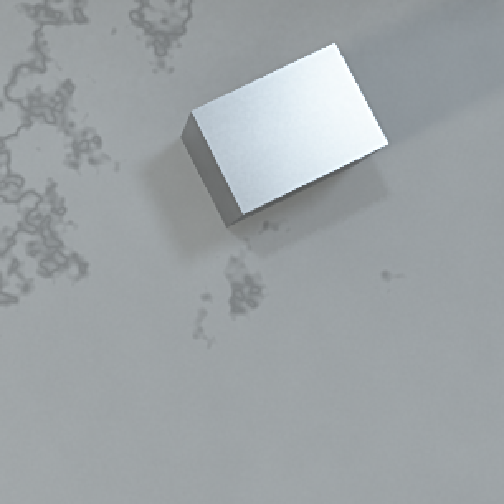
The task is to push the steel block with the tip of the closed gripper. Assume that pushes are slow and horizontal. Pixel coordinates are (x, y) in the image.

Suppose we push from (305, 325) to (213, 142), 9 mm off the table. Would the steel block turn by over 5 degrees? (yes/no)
yes
